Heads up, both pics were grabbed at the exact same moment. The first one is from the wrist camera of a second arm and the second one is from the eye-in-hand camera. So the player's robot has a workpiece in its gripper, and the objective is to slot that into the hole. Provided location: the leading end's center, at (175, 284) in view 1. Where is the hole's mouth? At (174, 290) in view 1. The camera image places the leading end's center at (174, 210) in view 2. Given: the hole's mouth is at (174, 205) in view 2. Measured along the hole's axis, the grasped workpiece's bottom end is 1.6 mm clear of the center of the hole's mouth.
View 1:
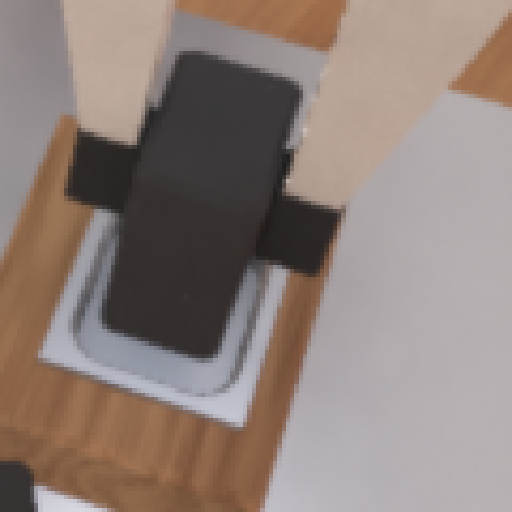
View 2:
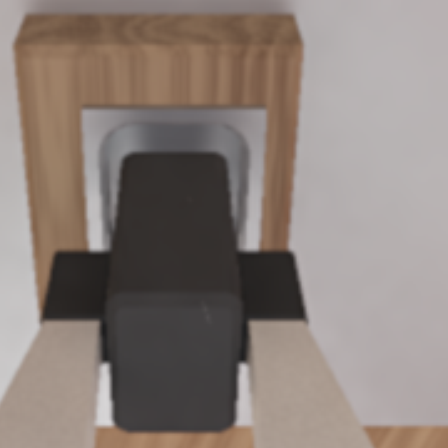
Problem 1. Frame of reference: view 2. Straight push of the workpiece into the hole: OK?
Yes. It's lined up and straight, so slide it straight in.
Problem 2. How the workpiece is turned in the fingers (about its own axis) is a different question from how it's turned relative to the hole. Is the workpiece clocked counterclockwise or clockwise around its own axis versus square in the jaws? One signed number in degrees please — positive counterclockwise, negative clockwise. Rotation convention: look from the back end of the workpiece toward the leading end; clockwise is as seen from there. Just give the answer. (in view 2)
0
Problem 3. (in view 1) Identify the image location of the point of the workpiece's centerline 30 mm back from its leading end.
(212, 159)
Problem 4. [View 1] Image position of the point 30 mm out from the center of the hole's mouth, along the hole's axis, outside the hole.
(210, 166)
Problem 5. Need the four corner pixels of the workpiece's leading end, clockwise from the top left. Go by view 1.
(147, 211), (243, 242), (206, 361), (105, 327)
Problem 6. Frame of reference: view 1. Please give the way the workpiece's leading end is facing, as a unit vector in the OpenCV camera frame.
[-0.03, 0.64, 0.77]
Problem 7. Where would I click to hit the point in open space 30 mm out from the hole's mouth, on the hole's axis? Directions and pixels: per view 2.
(174, 325)
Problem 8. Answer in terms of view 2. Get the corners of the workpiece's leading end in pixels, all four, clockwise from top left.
(128, 154), (219, 154), (216, 263), (131, 263)
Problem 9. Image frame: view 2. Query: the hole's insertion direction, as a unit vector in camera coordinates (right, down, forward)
[0.00, -0.47, 0.88]
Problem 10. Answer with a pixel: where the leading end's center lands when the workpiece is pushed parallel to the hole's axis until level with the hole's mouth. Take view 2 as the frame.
(174, 205)
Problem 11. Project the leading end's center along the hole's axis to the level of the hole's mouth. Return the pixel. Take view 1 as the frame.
(174, 290)
